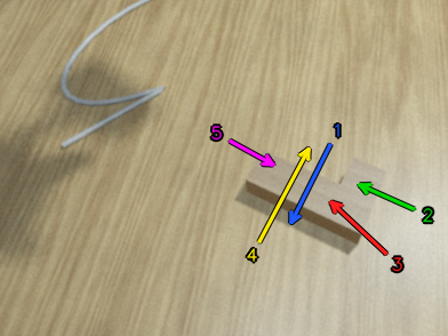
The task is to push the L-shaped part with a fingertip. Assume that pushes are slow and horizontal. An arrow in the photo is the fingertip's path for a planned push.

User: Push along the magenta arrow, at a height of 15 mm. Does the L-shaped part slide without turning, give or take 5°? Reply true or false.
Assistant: true
